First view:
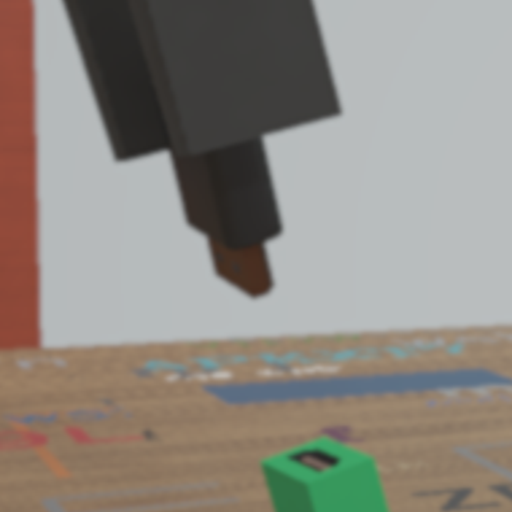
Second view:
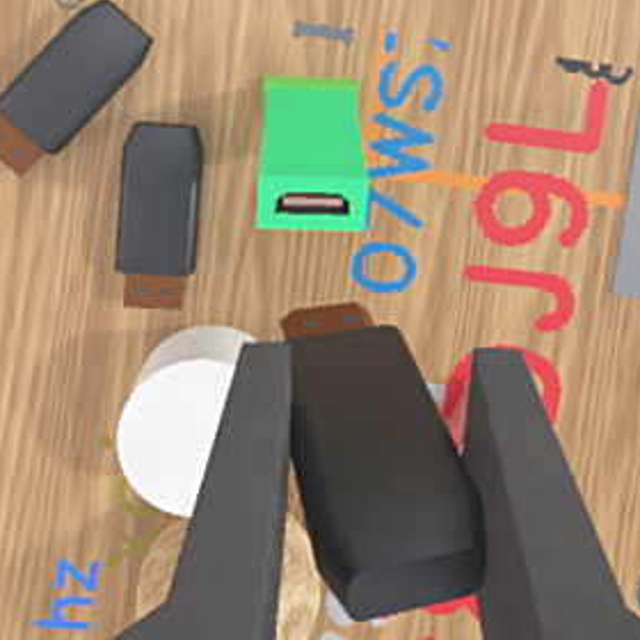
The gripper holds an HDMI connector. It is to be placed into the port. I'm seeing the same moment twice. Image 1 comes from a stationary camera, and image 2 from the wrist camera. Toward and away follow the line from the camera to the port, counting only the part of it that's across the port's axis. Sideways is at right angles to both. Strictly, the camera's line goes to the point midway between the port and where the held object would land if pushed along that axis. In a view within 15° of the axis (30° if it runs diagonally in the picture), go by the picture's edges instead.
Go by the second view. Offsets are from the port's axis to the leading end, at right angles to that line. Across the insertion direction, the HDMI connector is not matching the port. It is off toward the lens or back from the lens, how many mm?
Back from the lens, 3.3 mm.
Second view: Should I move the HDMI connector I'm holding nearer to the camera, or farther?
I should move it nearer.
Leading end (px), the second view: (324, 316)
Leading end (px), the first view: (247, 283)
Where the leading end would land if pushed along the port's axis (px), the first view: (300, 468)
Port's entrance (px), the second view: (312, 203)
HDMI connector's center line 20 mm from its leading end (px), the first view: (219, 162)
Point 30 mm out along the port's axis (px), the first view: (265, 281)
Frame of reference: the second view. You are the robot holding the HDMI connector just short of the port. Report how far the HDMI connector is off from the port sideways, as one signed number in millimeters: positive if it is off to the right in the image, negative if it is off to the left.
+1.3 mm
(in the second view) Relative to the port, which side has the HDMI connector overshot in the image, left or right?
Right
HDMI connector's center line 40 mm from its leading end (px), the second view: (403, 542)
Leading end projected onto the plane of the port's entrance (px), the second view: (319, 218)
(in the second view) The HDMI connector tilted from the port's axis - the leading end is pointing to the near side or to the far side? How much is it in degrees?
Near side, 2°
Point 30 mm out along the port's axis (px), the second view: (315, 295)
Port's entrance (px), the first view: (315, 459)
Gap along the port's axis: 30.9 mm
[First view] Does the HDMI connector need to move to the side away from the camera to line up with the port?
Yes
